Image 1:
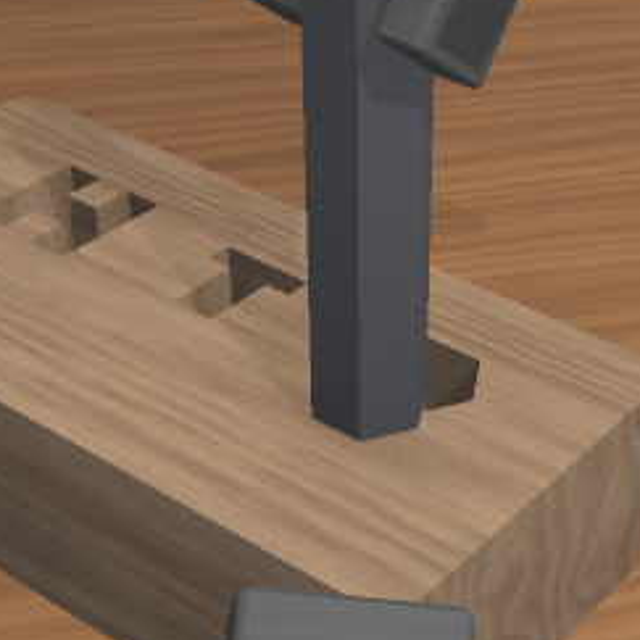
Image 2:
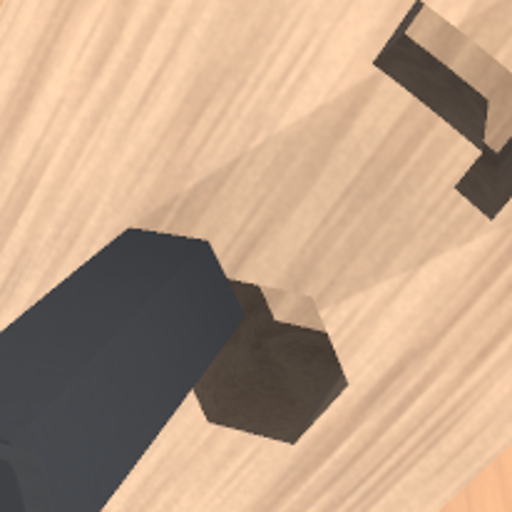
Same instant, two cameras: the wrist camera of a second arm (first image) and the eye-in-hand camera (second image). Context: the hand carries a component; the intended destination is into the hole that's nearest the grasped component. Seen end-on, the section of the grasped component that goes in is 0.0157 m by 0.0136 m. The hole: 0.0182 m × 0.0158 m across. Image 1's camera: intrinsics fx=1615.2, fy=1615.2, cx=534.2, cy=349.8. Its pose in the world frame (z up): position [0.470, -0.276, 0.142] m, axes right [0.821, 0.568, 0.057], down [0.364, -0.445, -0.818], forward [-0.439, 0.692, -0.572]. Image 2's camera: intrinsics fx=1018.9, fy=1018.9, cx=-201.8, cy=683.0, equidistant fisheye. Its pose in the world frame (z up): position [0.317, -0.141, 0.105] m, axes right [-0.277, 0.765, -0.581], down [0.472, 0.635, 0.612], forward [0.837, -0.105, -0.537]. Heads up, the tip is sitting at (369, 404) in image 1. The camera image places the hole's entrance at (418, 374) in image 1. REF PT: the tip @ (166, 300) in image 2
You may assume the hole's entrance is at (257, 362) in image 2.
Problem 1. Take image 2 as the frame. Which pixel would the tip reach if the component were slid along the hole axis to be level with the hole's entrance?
(170, 296)

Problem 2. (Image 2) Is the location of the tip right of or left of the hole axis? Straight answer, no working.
left

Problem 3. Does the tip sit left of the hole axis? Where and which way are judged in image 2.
yes

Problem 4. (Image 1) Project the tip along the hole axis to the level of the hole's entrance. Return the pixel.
(369, 412)

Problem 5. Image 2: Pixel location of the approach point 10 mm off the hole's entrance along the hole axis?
(230, 404)

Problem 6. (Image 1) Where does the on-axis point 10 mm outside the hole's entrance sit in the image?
(419, 312)

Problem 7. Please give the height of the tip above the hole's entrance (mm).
1.2 mm

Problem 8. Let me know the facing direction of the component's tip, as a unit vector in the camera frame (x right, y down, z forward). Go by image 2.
[0.58, -0.61, 0.54]

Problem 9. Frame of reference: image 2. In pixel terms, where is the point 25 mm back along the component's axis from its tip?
(64, 409)

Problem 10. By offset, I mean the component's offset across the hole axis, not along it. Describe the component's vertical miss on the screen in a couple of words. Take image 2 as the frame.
Too far up

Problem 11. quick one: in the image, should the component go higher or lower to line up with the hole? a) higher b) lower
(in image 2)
b

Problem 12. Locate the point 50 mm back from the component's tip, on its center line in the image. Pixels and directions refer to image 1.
(369, 45)
